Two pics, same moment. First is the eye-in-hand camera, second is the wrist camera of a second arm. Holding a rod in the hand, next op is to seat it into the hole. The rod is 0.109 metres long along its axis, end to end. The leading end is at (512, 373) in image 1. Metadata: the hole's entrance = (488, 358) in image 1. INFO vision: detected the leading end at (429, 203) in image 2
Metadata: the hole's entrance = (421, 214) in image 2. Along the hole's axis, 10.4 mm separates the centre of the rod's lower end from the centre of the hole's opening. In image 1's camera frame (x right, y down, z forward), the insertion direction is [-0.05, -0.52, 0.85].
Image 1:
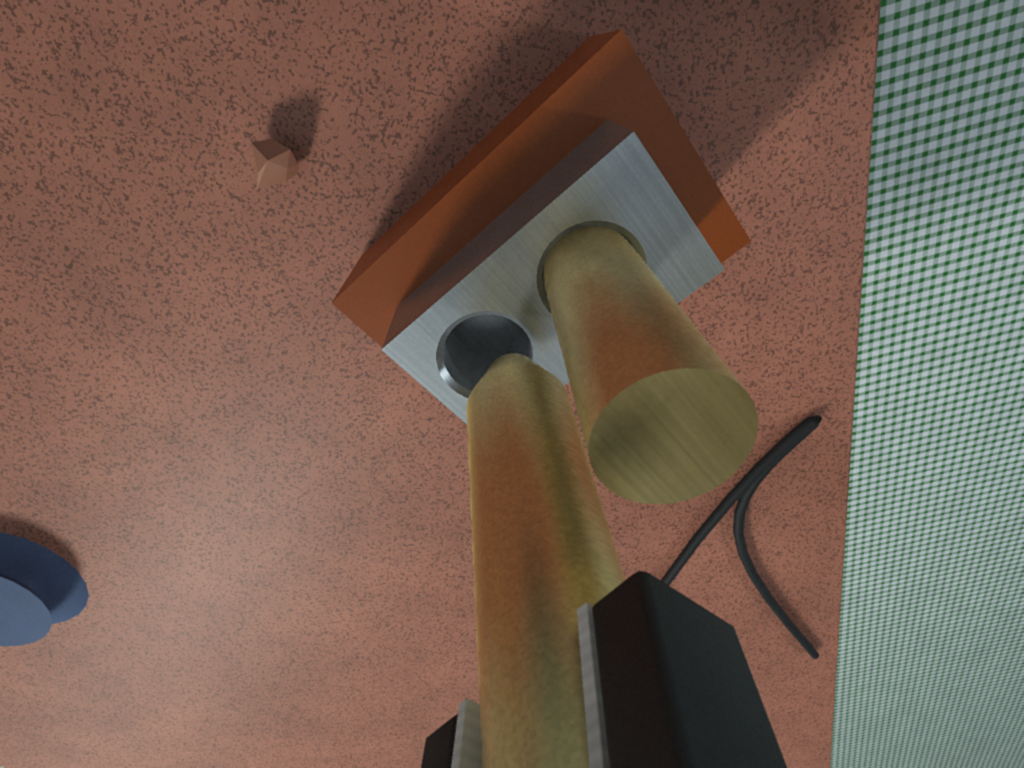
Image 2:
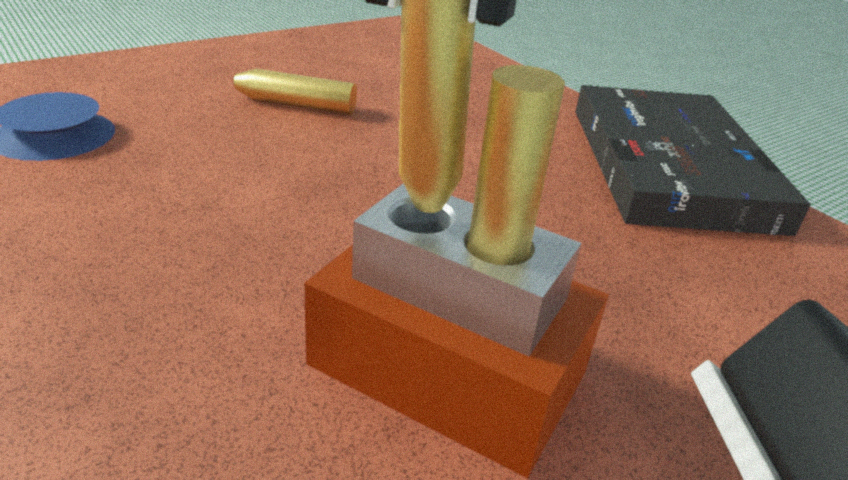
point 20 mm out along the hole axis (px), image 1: (488, 392)
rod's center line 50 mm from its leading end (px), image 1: (534, 501)
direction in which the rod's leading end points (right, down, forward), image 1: [-0.11, -0.58, 0.81]
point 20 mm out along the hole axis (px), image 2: (425, 177)
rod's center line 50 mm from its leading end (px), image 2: (434, 103)
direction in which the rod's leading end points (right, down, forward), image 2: [-0.03, 0.78, 0.63]
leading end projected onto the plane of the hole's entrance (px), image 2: (427, 222)
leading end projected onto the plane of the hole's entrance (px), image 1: (510, 357)

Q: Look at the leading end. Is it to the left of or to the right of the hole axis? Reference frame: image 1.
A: right

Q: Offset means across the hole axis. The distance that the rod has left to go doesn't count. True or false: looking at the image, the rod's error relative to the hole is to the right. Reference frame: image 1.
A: True

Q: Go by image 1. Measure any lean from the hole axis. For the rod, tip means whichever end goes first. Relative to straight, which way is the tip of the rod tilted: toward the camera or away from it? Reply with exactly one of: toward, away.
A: toward

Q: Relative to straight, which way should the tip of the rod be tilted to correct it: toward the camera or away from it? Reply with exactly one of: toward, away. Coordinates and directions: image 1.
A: away

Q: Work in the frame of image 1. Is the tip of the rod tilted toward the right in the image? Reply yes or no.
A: no

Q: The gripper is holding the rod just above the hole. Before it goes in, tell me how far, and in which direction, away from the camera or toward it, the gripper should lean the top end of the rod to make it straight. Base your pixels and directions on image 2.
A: 4 degrees, away from the camera

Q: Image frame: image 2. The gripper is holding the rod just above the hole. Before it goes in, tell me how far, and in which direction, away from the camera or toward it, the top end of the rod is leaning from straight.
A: 4 degrees, toward the camera
